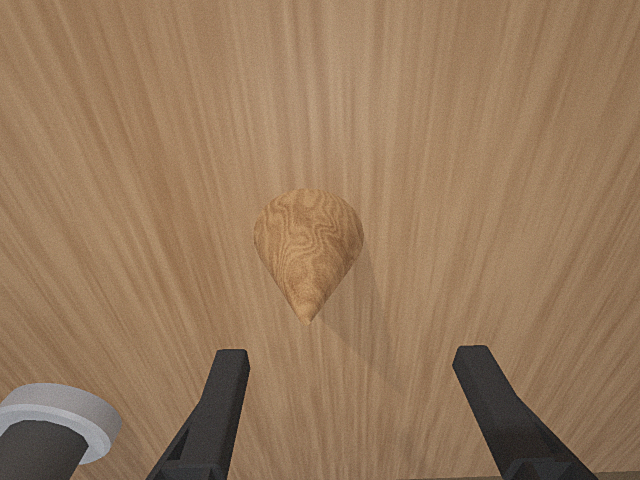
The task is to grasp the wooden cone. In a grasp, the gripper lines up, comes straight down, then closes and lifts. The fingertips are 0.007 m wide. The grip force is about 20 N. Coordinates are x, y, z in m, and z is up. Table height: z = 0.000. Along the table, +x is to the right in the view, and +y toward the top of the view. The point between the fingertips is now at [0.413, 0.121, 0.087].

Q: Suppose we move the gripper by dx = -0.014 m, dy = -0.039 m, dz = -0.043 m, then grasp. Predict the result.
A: The fingers miss it, and close on air.

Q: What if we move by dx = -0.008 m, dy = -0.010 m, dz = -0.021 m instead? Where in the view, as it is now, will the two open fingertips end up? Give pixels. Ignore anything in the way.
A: [243, 331] and [407, 328]

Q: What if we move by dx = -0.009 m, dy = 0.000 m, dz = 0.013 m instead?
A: [206, 398] and [438, 394]

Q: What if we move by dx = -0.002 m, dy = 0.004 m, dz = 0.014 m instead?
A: [229, 395] and [471, 391]

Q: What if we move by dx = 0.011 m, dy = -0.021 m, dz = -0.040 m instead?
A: [294, 316] and [432, 314]
